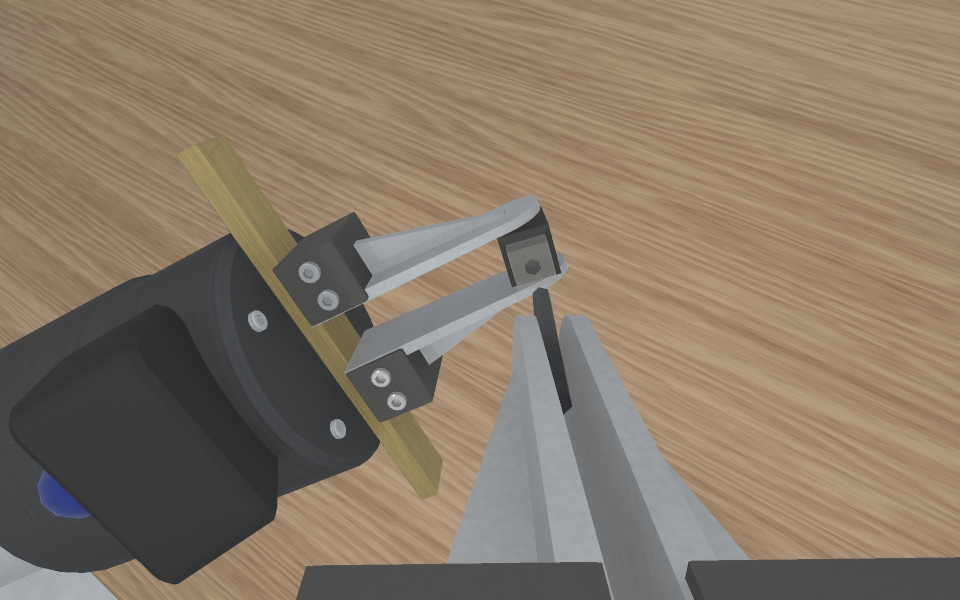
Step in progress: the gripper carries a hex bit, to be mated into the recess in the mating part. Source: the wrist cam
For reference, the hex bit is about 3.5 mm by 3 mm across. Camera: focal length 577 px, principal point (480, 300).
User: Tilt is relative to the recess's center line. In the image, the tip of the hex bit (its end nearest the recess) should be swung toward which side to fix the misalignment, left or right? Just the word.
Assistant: left
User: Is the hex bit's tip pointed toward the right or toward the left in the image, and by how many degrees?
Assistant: Toward the right, 1.8°
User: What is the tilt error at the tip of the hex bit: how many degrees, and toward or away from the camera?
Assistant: 10.8° away from the camera
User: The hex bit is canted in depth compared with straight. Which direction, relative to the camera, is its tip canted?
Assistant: Away from the camera
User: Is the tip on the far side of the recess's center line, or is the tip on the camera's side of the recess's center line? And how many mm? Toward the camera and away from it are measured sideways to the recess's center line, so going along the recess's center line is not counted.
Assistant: camera's side, 2.2 mm
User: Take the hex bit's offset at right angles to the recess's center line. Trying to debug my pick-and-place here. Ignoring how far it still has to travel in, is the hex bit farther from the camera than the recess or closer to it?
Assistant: Closer
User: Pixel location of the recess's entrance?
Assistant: (532, 267)
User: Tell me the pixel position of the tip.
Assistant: (541, 295)
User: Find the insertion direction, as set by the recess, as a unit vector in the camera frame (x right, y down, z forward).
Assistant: [-0.02, -0.41, 0.91]
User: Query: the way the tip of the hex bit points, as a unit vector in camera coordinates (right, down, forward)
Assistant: [0.07, -0.25, 0.97]
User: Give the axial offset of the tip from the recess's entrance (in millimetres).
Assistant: 20.5 mm
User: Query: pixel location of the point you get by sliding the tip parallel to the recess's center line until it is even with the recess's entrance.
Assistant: (530, 258)
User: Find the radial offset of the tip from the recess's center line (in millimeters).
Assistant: 2.2 mm
